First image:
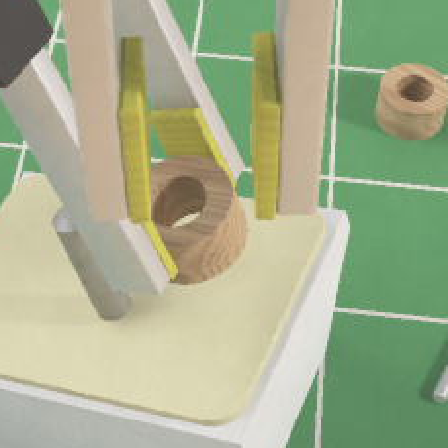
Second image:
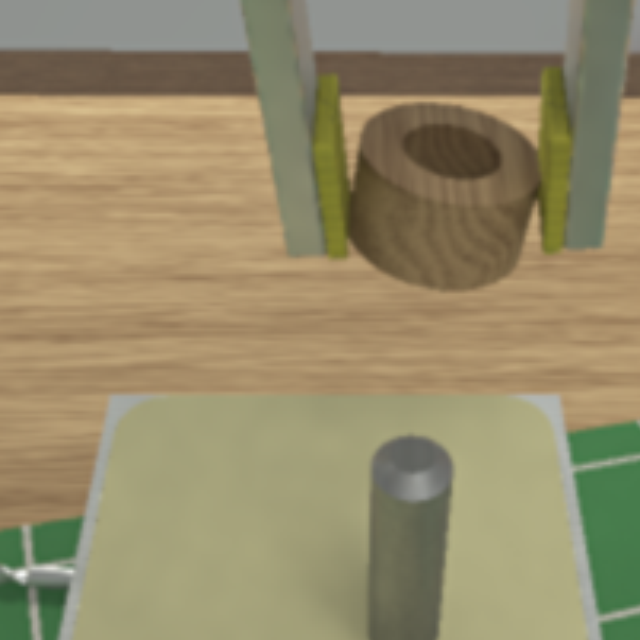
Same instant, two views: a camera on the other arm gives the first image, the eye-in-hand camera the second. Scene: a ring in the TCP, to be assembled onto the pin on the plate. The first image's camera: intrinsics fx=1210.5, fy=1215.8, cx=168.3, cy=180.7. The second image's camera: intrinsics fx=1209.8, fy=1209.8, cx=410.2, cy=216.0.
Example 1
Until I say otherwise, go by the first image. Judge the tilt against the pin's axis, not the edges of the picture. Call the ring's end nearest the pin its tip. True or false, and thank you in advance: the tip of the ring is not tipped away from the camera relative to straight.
False
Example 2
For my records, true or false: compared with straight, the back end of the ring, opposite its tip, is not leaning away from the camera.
True
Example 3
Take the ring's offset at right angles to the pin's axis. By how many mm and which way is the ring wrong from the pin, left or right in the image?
22.1 mm right
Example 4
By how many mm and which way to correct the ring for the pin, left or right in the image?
22.1 mm left
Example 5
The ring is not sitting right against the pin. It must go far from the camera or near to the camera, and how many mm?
Far from the camera, by 26.1 mm.
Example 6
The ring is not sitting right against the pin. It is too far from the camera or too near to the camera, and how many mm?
Too near to the camera, by 26.1 mm.
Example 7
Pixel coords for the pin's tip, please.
(67, 211)
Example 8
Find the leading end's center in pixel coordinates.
(194, 238)
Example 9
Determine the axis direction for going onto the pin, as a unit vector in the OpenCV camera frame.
[0.28, 0.70, 0.65]
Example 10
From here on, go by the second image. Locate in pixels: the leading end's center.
(433, 235)
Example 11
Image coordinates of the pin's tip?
(412, 455)
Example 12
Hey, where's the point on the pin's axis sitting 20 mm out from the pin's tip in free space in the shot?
(420, 318)
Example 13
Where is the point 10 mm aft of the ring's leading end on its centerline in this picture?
(448, 170)
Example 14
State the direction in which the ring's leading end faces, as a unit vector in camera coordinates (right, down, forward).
[-0.17, 0.80, 0.57]
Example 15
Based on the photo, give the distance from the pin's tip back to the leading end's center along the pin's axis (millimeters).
1.8 mm
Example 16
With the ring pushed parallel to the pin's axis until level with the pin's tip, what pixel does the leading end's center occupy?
(432, 246)
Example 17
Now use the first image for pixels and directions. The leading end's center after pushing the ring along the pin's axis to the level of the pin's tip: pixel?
(196, 243)
